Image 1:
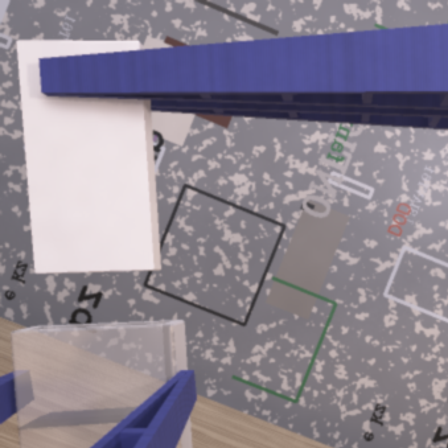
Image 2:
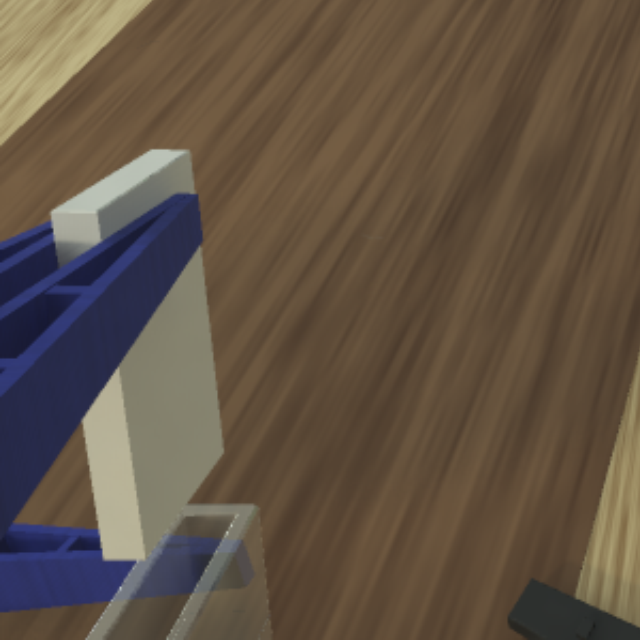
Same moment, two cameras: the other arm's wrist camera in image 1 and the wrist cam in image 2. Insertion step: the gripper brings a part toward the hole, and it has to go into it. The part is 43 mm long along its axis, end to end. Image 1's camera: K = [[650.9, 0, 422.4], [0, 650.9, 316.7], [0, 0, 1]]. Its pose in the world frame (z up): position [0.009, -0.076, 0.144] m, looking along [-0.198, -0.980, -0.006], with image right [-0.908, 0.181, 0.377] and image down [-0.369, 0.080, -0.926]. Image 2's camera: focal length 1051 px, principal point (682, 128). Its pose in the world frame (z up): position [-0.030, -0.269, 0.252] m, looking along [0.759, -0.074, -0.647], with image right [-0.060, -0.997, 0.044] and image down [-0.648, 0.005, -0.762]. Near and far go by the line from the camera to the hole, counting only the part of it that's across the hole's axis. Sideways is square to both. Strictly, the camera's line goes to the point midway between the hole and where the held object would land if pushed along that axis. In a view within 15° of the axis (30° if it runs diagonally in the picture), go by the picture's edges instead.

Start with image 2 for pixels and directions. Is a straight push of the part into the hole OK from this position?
Not yet. Turn the part 2.9 degrees counterclockwise, as seen from its back end. Then slide it straight in.
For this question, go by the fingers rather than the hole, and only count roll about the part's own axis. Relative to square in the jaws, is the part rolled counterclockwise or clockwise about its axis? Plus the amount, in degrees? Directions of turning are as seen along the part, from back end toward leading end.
0.0 degrees
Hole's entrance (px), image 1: (102, 325)
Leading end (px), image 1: (99, 271)
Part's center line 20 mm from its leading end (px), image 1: (92, 168)
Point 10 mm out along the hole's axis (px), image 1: (98, 274)
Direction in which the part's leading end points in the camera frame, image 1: [0.03, 1.00, 0.08]
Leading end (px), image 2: (168, 503)
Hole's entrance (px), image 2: (175, 572)
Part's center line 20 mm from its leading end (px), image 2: (150, 360)
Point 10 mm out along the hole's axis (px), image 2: (166, 505)
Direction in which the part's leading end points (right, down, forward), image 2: [-0.02, 0.96, 0.28]
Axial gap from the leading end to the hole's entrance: 10.5 mm
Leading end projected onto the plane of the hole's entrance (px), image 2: (177, 573)
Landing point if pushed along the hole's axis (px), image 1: (103, 325)
